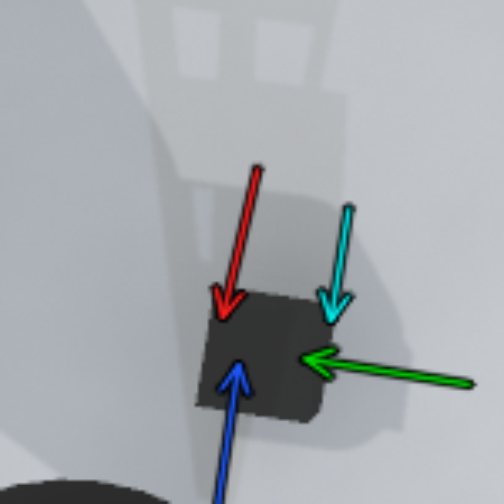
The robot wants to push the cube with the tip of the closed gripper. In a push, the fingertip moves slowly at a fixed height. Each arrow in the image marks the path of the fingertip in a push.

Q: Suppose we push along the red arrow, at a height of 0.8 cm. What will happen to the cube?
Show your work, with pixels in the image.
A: The push goes from (257, 168) to (223, 316).
In the image, it goes mostly down.
The center of mass is at (268, 353).
The push's line passes left of the center of mass.
Pushing down, left of the center of mass, turns it counterclockwise.
Answer: It slides, and turns counterclockwise by about 20° (seen from above).
